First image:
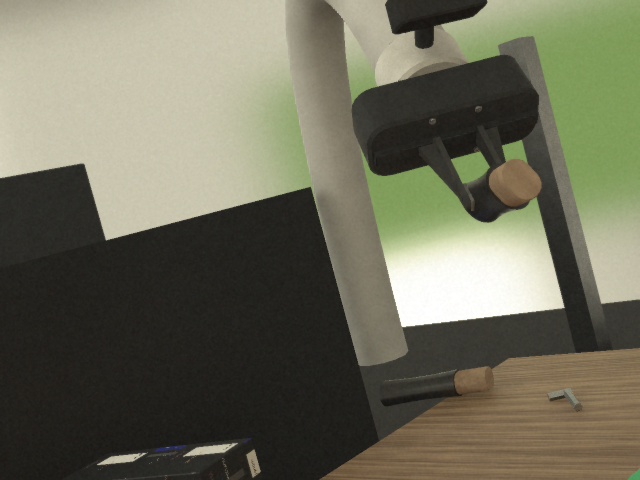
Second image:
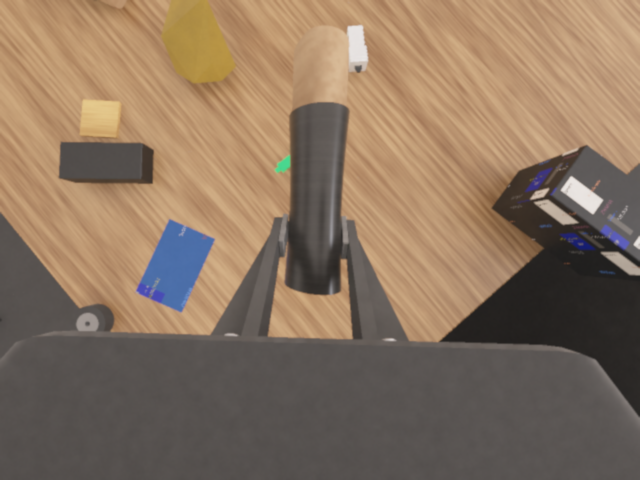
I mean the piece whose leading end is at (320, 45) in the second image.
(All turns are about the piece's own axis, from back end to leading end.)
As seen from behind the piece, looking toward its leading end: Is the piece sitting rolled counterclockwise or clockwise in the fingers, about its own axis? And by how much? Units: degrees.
27 deg clockwise

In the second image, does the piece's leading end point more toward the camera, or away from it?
Away

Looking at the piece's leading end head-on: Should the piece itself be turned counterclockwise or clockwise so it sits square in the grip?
Clockwise

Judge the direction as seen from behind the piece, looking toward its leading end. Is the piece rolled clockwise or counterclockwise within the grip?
Clockwise
